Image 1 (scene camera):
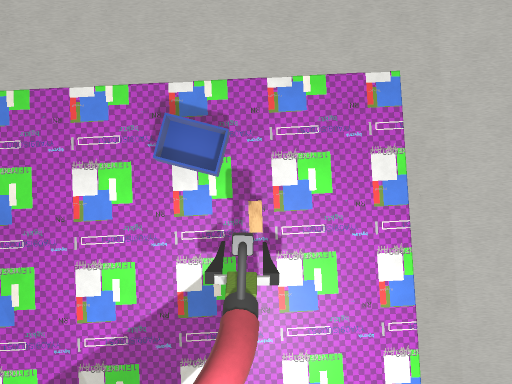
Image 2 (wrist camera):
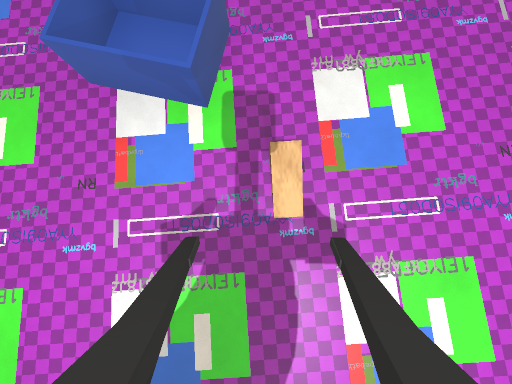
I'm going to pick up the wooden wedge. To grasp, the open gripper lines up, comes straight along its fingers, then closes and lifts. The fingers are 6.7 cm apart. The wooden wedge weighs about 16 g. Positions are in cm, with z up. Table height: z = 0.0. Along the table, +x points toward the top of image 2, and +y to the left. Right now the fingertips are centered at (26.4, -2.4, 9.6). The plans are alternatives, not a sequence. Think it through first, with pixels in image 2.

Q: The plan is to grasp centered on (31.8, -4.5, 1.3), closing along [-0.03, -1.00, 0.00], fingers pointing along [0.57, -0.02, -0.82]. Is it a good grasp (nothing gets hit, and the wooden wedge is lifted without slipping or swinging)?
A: Open fingertips: (249, 174) and (327, 176)
Their height above the table: 1.3 cm
Way in: clear.
The fingers overlap it by 0.7 cm from their tips.
Width at the pads: 2.5 cm
Once gripped, the pads press on it about 5° from head-on.
Weight: about 16 g
Center of mass: (285, 172)
The pads can hold that.
Answer: Yes.

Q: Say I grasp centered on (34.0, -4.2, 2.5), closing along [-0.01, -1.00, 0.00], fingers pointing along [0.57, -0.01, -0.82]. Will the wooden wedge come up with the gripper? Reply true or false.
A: Open fingertips: (244, 146) and (325, 146)
Their height above the table: 2.5 cm
Way in: clear.
The fingers overlap it by 0.5 cm from their tips.
Width at the pads: 2.5 cm
Once gripped, the pads press on it head-on.
Weight: about 16 g
Center of mass: (285, 172)
The pads can hold that.
Answer: true

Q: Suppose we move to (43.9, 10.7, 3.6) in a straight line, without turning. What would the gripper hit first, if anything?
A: Path of the gripper's tip: (264, 240) to (114, 36)
Height above the table: 9.6 cm to 3.6 cm
After 16.1 cm, a finger hits the tray at (192, 72).
Answer: The tray
